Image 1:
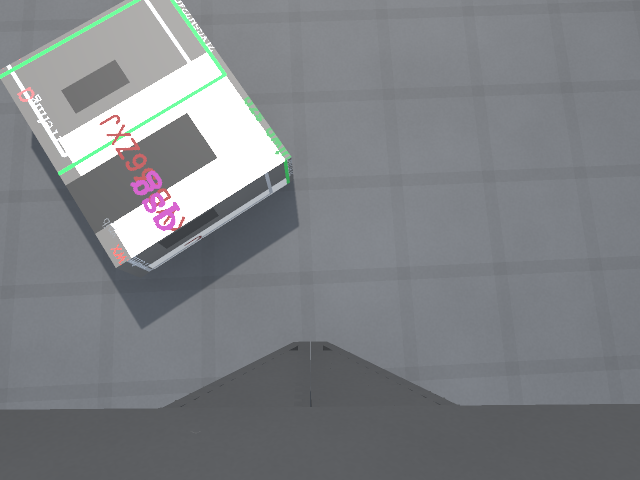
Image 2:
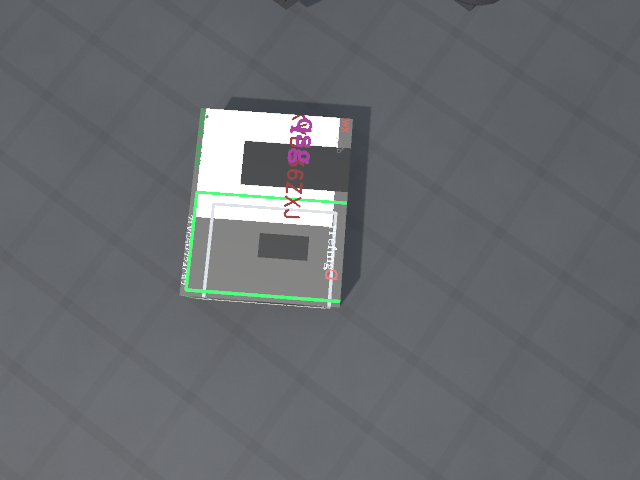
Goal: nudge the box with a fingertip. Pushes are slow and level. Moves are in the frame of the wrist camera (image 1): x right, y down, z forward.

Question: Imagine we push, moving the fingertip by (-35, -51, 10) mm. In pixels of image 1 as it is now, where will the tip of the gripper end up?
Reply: (188, 185)

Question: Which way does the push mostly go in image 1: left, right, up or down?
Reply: up

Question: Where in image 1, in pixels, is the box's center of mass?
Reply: (152, 128)

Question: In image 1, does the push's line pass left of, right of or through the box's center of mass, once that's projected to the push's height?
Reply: Through it

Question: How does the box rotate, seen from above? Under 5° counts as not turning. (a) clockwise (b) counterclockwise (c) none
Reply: c

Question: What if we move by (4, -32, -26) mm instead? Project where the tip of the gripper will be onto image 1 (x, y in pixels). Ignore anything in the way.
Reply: (328, 250)

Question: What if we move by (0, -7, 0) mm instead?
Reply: (310, 344)

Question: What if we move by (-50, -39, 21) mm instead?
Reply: (152, 227)
